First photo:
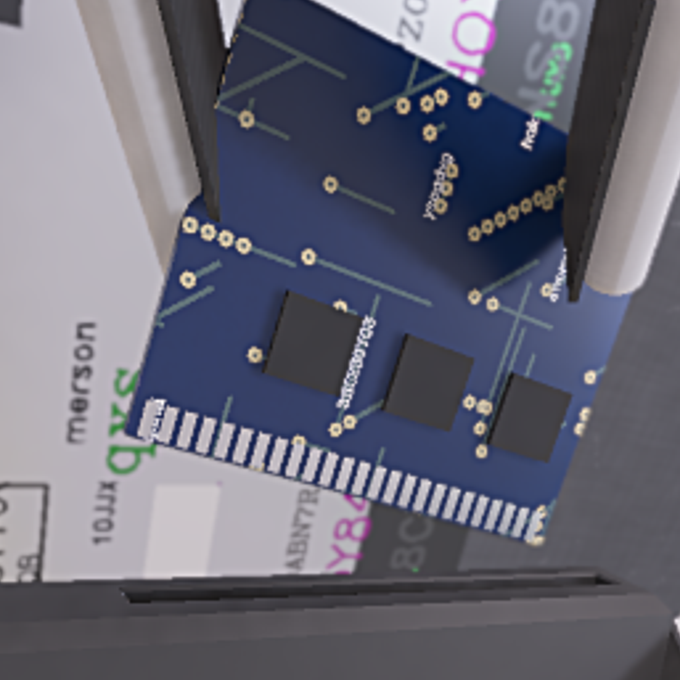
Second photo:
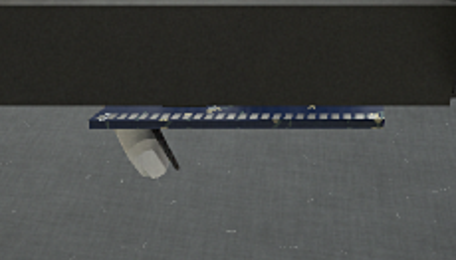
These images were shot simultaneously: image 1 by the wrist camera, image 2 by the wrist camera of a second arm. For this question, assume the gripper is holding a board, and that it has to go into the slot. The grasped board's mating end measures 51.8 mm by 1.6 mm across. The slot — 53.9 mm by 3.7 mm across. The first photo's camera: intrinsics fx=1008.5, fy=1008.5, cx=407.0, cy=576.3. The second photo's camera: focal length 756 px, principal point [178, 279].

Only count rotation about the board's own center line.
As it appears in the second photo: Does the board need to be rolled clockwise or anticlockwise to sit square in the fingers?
anticlockwise
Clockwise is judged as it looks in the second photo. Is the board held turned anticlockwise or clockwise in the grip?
clockwise
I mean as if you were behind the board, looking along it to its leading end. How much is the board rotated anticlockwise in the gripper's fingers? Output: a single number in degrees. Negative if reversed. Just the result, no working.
26
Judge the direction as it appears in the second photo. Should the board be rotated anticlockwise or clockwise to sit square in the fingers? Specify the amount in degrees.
26° anticlockwise
